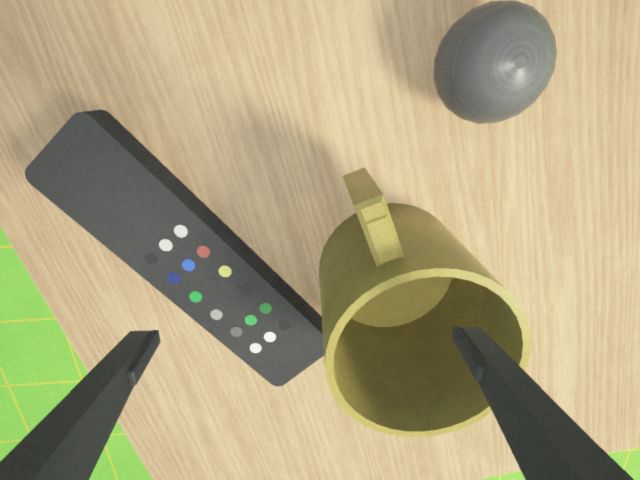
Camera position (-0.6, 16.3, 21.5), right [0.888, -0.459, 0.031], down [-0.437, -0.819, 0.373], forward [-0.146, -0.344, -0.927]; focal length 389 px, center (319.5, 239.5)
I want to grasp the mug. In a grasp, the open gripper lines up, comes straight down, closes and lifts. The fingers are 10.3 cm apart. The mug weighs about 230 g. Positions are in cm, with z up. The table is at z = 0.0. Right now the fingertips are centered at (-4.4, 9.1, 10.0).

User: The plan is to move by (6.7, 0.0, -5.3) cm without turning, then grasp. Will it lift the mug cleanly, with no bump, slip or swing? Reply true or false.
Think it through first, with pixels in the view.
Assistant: Open fingertips: (324, 204) and (548, 204)
Their height above the table: 4.6 cm
Way in: clear.
The fingers overlap it by 2.7 cm from their tips.
Width at the pads: 1.1 cm
Once gripped, the pads press on it head-on.
Weight: about 230 g
Center of mass: (397, 290), 5.6 cm horizontally from the middle of where it's gripped
The pads can hold that.
Answer: true
